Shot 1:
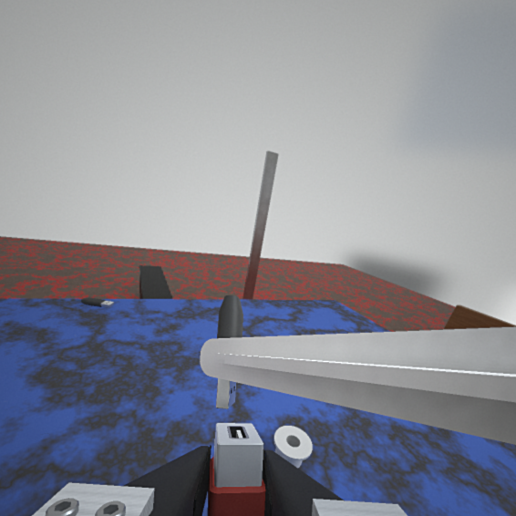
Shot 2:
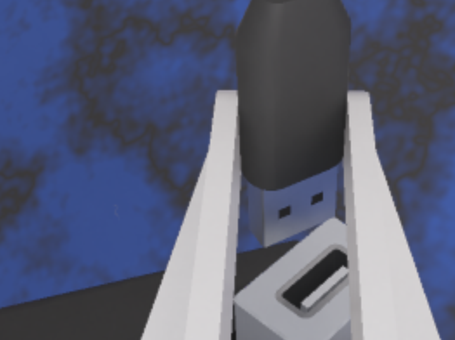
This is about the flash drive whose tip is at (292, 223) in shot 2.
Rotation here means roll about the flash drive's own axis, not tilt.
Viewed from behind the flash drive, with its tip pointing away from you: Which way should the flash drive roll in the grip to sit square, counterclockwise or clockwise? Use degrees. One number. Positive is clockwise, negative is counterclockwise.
30.8
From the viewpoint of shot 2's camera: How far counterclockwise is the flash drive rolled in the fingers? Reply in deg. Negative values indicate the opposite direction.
30.8
